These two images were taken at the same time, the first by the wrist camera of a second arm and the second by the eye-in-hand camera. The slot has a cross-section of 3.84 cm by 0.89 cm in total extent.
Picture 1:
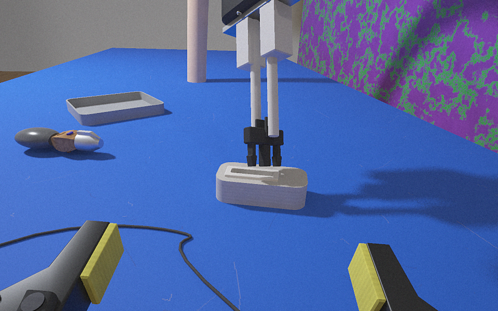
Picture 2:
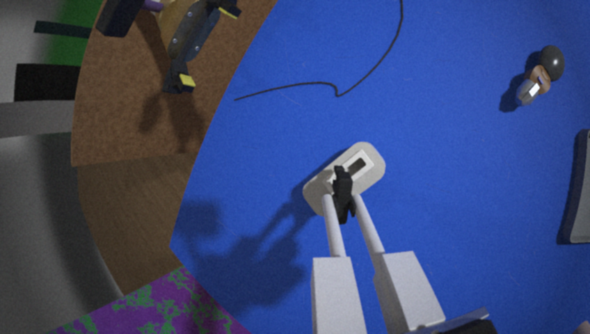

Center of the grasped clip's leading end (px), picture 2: (336,182)
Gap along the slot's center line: 0.0064 m

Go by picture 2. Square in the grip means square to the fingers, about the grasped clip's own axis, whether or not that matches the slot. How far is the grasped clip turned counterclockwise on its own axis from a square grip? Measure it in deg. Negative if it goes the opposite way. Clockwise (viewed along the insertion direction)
0.0
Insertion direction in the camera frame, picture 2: [0.41, -0.12, 0.90]
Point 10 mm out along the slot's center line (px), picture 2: (345,175)
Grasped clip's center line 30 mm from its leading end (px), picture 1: (264,133)

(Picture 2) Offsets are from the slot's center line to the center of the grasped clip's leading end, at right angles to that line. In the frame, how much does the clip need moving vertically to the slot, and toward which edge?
7.6 mm, toward the top edge
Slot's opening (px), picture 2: (347,173)
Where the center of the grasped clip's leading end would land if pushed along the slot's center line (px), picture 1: (264,172)

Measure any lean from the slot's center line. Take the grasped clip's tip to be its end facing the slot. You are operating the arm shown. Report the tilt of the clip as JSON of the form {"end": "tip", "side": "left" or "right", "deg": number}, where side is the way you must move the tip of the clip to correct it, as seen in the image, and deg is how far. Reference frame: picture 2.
{"end": "tip", "side": "right", "deg": 22.5}

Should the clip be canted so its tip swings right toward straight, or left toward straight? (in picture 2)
Right

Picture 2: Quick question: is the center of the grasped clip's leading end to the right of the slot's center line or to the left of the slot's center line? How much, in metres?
Left, 0.0080 m

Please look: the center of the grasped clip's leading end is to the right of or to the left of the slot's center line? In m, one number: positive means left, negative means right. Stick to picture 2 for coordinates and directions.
0.0080
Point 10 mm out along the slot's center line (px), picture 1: (252,162)
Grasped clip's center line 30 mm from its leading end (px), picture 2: (342,201)
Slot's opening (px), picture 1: (252,172)

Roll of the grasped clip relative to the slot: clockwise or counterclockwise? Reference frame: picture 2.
Counterclockwise

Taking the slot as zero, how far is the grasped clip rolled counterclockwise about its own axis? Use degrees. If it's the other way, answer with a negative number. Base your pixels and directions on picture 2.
45.2
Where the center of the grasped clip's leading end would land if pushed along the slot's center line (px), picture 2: (338,181)
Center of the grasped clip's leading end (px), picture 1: (264,166)

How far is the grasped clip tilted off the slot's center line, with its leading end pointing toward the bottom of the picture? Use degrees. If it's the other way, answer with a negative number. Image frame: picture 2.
-16.3

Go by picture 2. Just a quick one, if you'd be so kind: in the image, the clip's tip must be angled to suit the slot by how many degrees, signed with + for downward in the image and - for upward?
+16.3°
